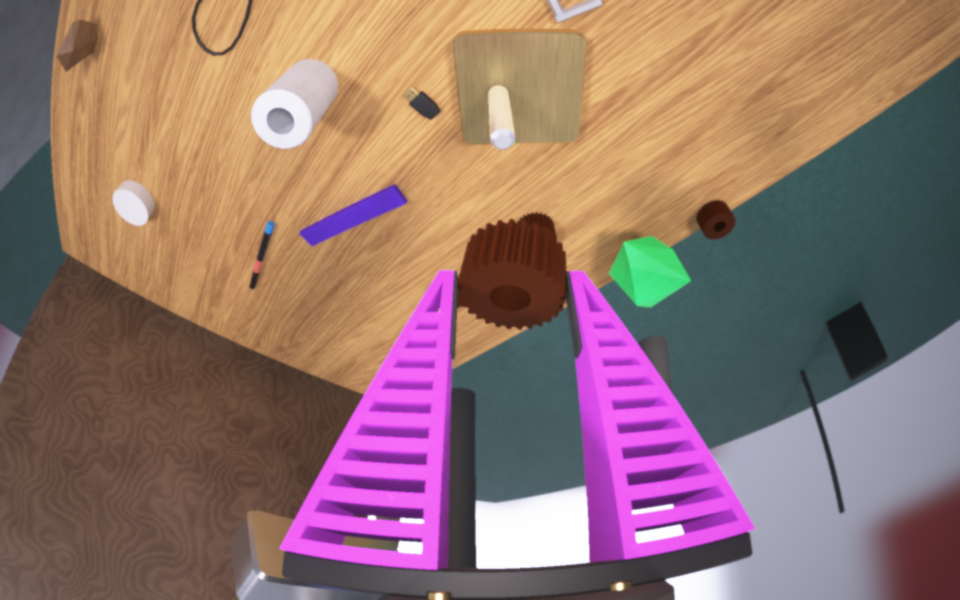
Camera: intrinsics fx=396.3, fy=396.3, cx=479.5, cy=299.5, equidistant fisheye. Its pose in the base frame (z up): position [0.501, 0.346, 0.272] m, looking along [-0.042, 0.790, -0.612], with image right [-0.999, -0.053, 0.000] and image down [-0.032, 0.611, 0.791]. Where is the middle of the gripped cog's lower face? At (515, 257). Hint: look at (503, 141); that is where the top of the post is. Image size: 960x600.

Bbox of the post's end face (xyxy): [494, 134, 511, 148]
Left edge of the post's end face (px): (494, 142)
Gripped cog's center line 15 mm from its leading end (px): (510, 293)
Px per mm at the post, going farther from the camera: 1.8
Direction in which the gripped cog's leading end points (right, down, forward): [0.16, -0.78, 0.61]
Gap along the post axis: 81.0 mm
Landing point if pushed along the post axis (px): (504, 134)
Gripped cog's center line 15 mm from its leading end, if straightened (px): (518, 294)

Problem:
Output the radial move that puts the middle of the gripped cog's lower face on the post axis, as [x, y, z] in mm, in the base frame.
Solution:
[0.3, 3.8, 0.0]

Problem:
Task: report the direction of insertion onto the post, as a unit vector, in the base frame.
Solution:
[0.00, 0.00, -1.00]

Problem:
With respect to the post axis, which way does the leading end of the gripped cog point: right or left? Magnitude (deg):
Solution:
Right, 9 degrees

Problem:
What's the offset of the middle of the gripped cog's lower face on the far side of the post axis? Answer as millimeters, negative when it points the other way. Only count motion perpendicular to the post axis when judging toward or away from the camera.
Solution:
-3.7

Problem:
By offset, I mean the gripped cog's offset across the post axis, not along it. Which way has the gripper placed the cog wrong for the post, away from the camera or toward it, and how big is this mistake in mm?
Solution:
Toward the camera, 3.7 mm.

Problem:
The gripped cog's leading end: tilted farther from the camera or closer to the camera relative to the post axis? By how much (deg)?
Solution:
Farther, 1 degree

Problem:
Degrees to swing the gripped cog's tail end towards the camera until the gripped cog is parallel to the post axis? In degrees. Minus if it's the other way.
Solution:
-1

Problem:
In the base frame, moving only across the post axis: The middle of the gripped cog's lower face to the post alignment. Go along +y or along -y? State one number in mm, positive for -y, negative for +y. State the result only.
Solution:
-3.8

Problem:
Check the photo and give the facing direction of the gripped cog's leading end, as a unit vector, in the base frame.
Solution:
[-0.16, -0.01, -0.99]
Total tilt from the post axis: 9 degrees
